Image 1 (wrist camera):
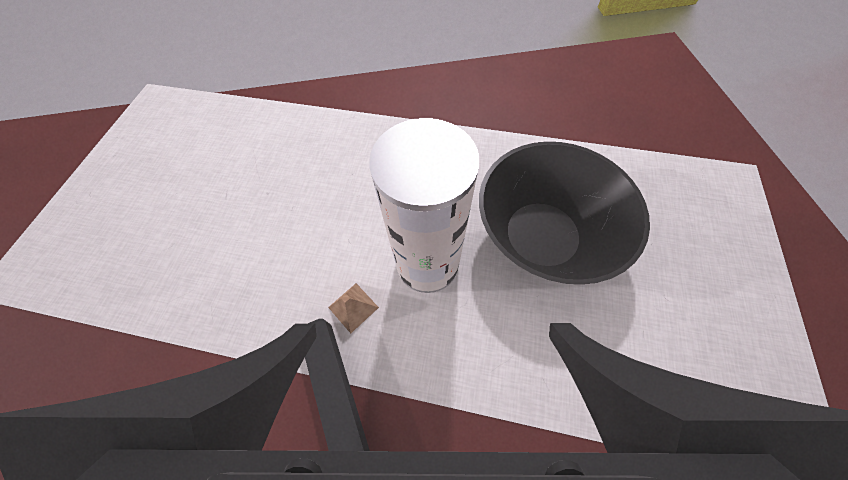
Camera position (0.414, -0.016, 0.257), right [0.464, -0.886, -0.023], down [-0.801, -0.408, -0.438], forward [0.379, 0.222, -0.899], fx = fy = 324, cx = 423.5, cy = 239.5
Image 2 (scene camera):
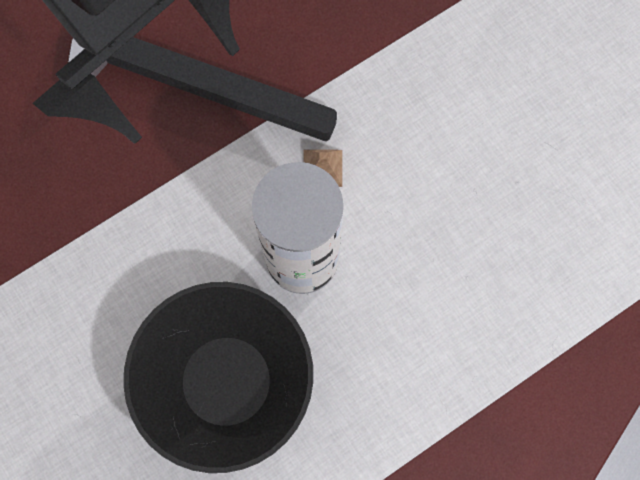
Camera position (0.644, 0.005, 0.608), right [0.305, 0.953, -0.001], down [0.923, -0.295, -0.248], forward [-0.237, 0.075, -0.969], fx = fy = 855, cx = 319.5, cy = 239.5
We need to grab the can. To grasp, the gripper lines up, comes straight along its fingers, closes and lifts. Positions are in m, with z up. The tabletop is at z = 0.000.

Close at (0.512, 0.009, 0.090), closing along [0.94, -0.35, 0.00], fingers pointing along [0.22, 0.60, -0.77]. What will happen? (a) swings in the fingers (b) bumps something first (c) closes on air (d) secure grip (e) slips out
e

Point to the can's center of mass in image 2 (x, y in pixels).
(300, 234)
